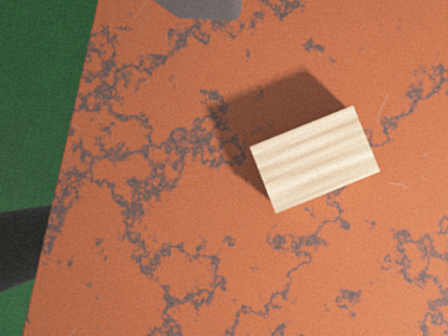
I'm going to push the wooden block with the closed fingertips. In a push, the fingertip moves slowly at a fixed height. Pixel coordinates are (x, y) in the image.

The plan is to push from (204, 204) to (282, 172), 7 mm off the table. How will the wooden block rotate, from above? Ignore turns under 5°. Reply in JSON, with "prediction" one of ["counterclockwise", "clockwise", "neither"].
{"prediction": "neither"}
